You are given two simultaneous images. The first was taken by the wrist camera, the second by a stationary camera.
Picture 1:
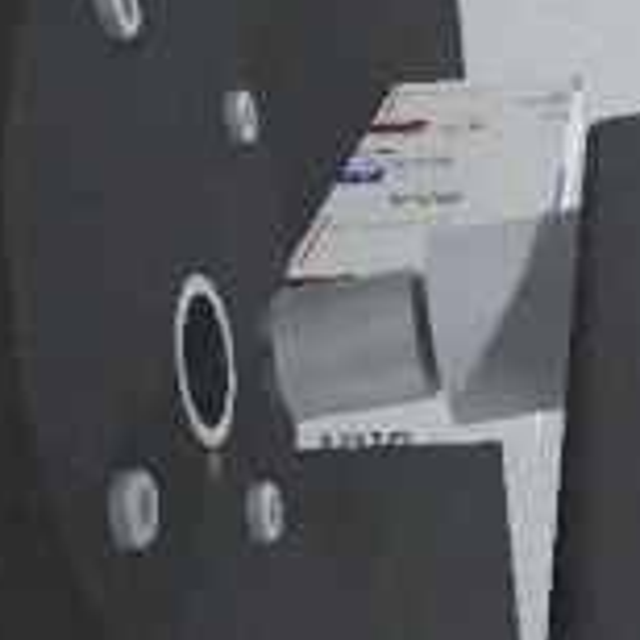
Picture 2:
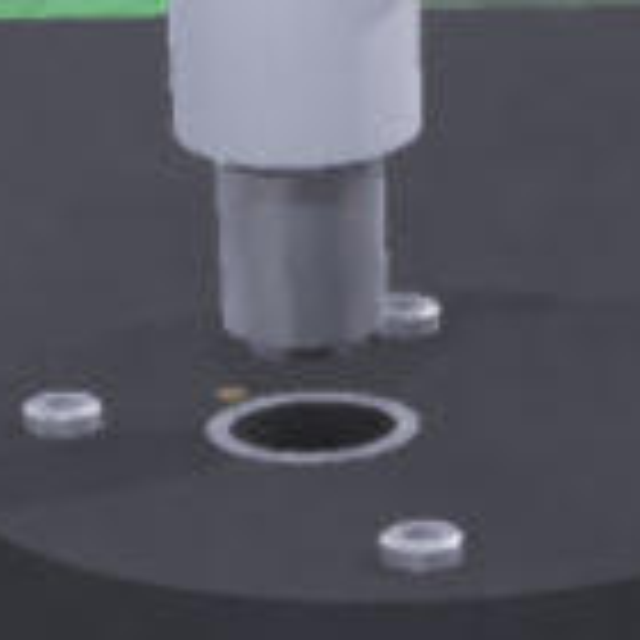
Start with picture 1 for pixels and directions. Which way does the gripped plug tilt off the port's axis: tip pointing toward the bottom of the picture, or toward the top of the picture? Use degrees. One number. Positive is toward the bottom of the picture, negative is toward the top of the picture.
2
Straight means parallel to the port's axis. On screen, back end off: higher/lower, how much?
Higher, 2°
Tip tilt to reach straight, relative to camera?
2° away from the camera.
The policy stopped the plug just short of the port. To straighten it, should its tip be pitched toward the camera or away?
Its tip should be pitched away from the camera.
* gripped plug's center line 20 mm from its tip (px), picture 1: [519, 316]
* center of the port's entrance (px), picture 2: [313, 427]
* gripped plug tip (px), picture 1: [271, 358]
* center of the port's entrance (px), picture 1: [206, 359]
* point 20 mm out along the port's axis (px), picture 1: [451, 326]
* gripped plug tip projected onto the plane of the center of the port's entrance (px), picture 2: [309, 423]
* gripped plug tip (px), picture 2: [306, 341]
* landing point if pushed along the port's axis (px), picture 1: [205, 367]
